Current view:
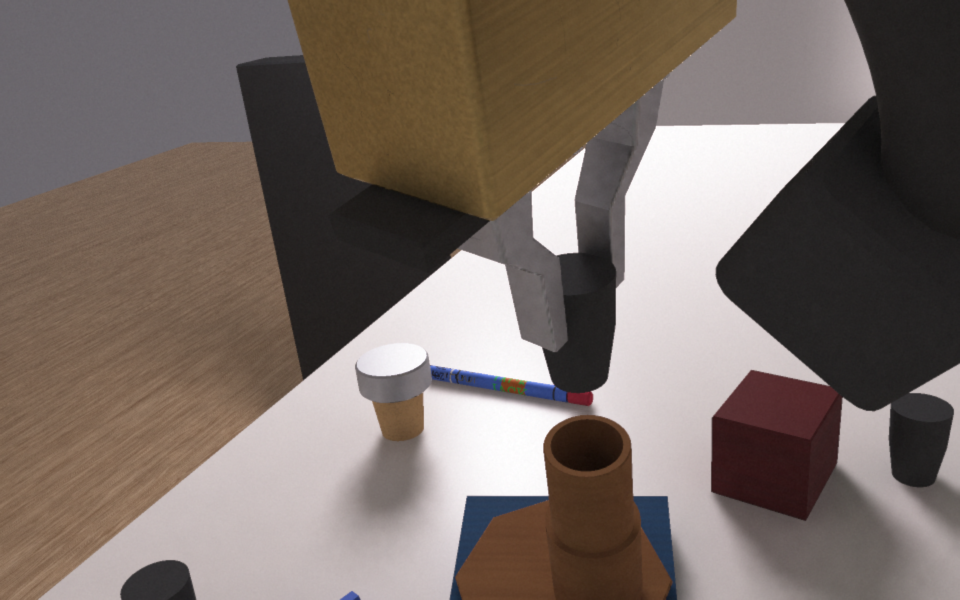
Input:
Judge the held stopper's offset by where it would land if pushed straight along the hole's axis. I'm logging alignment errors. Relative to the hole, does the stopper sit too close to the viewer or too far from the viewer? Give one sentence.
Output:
It sits too close to the viewer.
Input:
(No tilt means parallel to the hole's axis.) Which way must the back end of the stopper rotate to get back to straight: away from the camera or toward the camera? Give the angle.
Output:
Toward the camera, 4°
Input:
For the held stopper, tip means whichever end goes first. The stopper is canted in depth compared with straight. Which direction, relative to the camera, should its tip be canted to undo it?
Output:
Away from the camera
